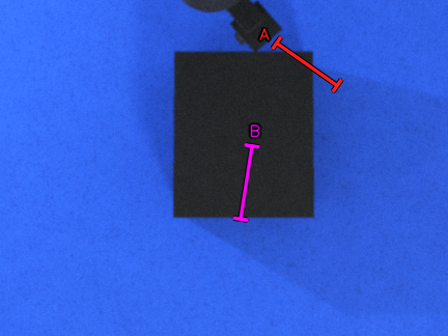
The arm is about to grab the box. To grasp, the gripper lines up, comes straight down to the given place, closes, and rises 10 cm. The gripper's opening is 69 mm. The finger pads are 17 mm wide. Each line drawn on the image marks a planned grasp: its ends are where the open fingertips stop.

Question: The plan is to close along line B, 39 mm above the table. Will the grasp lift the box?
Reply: No.
